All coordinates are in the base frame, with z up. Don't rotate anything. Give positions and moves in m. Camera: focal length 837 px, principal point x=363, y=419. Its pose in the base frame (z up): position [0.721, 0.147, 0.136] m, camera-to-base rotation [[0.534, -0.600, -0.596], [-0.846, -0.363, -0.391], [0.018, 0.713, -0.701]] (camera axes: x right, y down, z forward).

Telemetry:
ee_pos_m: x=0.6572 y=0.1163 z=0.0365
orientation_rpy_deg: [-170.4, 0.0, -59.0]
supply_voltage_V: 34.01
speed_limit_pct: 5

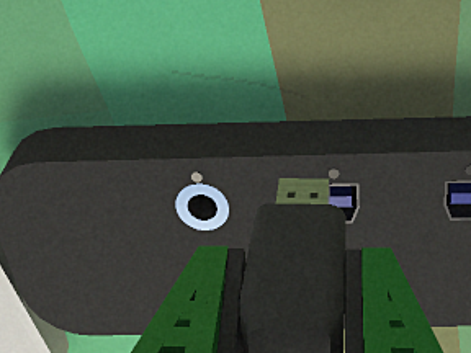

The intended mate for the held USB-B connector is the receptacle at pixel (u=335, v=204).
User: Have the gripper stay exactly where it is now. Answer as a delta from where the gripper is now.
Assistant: x=0.0000 y=0.0000 z=0.0000

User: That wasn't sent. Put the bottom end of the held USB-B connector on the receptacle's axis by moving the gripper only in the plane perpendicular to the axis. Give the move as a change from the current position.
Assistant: x=-0.0088 y=-0.0110 z=0.0000
